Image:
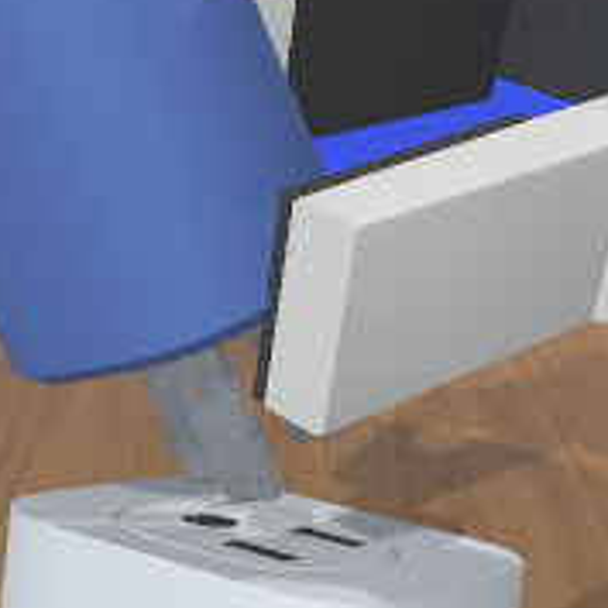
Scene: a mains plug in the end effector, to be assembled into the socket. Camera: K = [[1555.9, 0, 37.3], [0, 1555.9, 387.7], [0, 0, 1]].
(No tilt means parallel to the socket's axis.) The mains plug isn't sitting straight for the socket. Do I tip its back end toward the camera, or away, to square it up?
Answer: Away
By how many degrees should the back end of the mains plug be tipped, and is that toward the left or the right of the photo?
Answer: 28°, toward the right.
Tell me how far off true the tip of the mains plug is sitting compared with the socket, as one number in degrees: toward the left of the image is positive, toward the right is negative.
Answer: -28°
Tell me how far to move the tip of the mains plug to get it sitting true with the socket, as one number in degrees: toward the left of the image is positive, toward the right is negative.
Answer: 28°
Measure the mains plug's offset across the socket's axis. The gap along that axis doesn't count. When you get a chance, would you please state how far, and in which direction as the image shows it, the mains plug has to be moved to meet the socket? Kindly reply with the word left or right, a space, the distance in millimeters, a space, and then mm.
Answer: right 1.2 mm
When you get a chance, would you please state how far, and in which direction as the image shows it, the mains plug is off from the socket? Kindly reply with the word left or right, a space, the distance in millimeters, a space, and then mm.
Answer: left 1.2 mm
